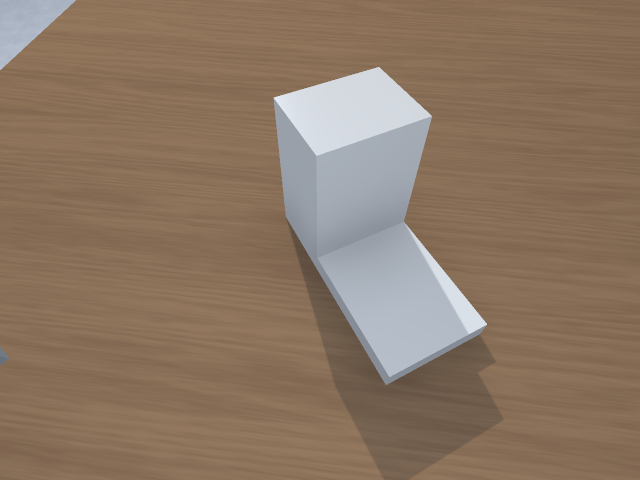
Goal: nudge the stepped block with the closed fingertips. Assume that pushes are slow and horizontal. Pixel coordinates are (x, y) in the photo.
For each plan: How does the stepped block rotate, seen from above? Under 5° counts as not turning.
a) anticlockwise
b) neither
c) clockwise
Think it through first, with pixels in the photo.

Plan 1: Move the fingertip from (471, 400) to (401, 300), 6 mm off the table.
Center of mass: (355, 197)
The line of the push goes through the center of mass.
That leaves almost no lever to turn it.
Answer: b
